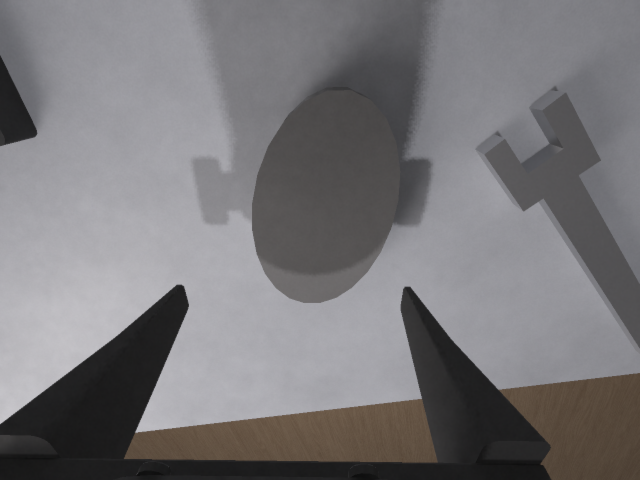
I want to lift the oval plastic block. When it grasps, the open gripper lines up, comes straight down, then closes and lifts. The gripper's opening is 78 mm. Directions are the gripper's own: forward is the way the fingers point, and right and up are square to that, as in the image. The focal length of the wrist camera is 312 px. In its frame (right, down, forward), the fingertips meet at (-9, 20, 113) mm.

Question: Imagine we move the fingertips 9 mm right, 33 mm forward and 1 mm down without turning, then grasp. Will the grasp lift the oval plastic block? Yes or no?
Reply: No

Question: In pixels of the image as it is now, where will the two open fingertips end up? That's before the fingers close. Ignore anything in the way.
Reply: (234, 250) and (405, 251)

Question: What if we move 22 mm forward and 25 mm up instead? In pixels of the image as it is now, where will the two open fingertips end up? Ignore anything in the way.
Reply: (195, 208) and (397, 209)

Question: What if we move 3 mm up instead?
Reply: (184, 288) and (402, 290)

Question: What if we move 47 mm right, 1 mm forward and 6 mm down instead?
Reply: (315, 307) and (525, 309)

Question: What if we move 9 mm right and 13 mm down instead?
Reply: (216, 321) and (420, 323)

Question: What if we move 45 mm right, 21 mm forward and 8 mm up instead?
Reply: (311, 247) and (504, 249)

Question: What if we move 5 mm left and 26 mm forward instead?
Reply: (198, 257) and (377, 258)

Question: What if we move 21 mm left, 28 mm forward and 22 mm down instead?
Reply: (174, 292) and (337, 294)
